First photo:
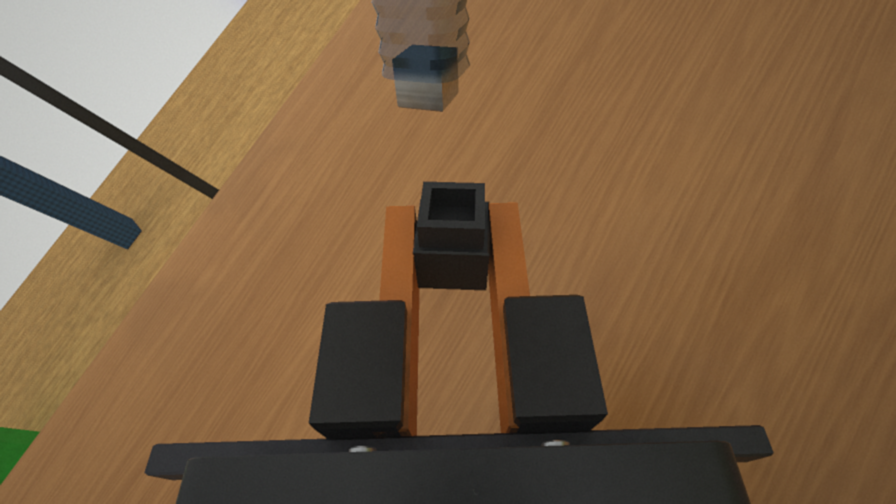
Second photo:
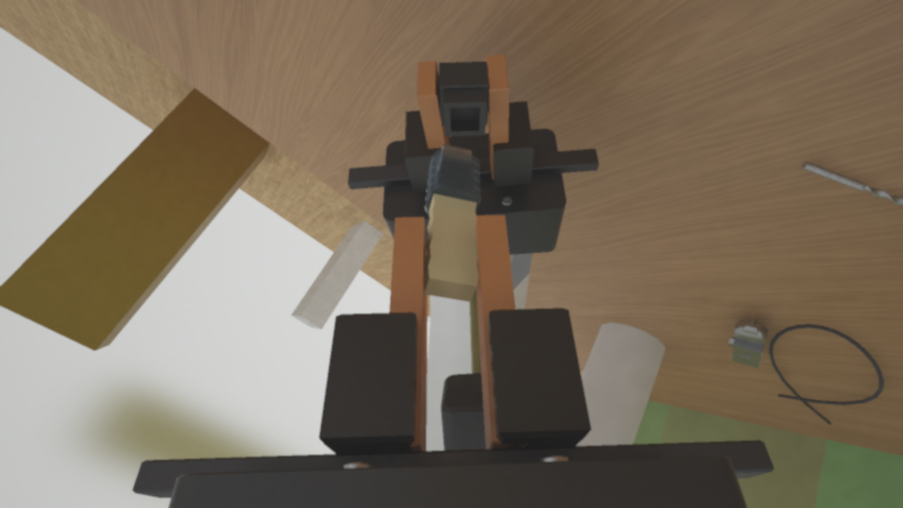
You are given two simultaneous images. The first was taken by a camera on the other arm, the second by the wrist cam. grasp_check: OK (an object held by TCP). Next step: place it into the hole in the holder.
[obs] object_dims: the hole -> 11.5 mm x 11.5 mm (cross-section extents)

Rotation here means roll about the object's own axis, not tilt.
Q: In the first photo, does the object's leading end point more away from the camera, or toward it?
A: away
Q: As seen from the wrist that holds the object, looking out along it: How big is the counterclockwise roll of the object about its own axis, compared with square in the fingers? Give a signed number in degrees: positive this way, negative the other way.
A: -15
